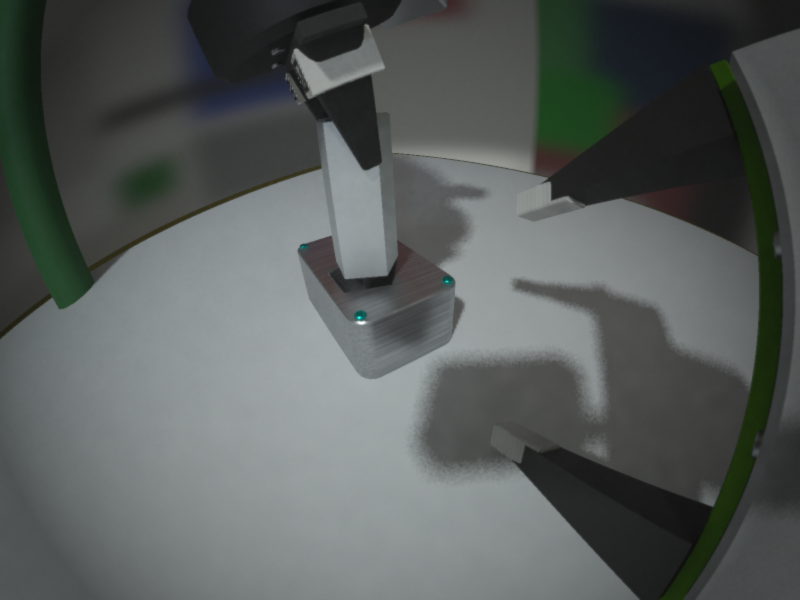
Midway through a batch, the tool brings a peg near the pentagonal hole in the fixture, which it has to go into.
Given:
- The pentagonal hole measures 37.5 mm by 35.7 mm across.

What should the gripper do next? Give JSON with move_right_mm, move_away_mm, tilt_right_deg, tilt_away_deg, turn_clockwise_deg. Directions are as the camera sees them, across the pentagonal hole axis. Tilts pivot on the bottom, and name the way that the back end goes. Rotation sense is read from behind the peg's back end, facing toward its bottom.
{"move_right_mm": -1.9, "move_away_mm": 2.0, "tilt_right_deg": 0, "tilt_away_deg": 0, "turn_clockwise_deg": -10}

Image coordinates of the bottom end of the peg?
[366, 264]

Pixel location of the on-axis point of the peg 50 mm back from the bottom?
[356, 169]

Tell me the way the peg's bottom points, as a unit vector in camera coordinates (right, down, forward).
[0.05, 0.81, 0.59]

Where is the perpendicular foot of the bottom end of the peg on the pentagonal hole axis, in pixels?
[363, 263]

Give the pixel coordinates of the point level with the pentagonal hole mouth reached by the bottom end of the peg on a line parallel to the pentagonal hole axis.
[367, 273]

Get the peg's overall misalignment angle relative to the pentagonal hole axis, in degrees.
0 degrees
